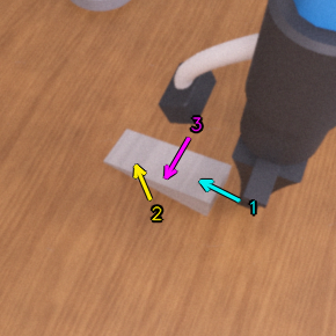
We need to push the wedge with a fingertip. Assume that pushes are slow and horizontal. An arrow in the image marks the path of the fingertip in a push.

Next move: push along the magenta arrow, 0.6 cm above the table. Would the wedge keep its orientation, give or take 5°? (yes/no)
no
